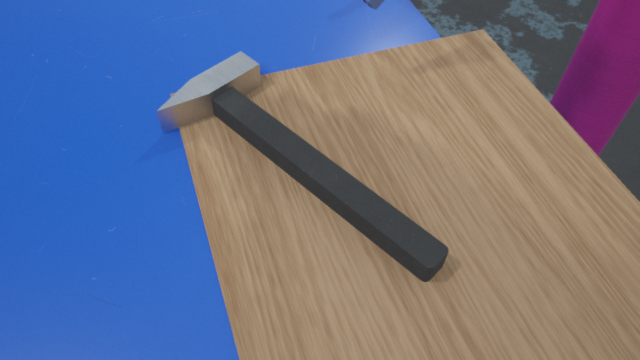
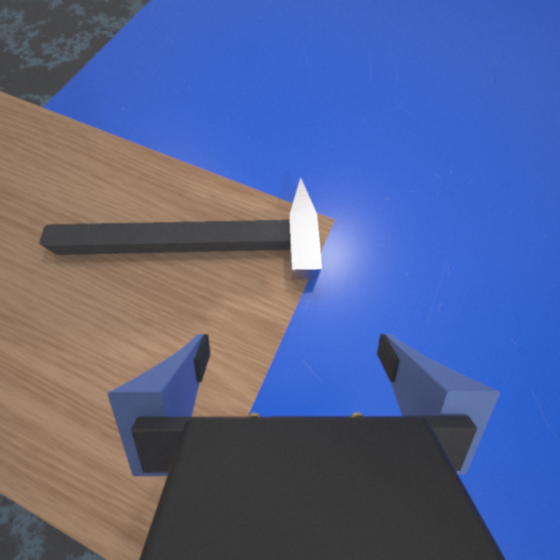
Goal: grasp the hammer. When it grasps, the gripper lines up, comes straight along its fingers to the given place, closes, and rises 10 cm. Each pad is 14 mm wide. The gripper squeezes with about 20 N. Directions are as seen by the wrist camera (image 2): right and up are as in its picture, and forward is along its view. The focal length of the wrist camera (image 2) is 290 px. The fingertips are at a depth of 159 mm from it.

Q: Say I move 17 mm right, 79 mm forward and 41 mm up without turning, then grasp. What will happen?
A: It's held firmly, and lifts cleanly.

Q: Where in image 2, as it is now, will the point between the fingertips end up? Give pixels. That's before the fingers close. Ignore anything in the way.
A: (310, 272)

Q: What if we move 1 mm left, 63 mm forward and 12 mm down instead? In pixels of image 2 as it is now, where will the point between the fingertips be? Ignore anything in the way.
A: (289, 341)

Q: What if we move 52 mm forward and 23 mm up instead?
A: (290, 296)

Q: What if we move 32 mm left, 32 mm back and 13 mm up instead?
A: (223, 329)

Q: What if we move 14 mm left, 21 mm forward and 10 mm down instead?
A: (269, 351)
